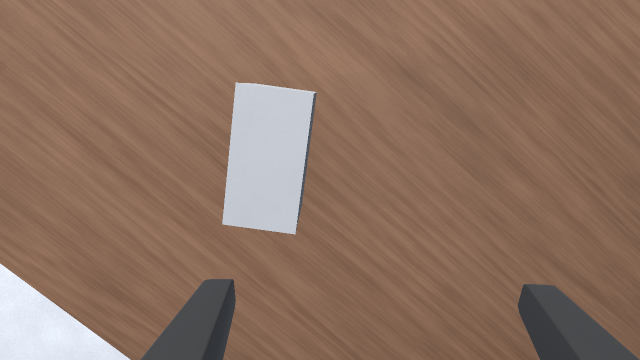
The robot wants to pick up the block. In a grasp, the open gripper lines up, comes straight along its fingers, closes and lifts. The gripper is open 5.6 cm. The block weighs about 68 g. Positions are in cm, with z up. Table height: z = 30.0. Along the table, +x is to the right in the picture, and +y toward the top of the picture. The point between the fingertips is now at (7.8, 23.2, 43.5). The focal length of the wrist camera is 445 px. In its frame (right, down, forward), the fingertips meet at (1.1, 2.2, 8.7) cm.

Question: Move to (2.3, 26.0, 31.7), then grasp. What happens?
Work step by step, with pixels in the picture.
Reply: Open fingertips: (165, 112) and (290, 113)
Their height above the table: 1.7 cm
Way in: a finger hits the block at (285, 144).
Answer: A finger hits the block on the way in.
